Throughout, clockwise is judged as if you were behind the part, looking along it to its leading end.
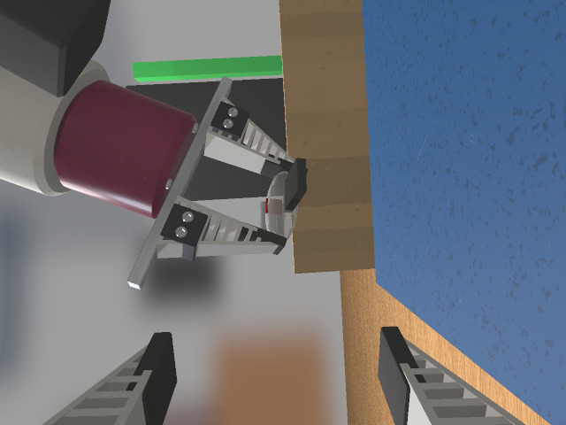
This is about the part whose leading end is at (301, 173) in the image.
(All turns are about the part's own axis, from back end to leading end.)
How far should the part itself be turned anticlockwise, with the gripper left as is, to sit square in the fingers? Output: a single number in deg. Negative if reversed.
17

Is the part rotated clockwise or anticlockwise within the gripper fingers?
clockwise
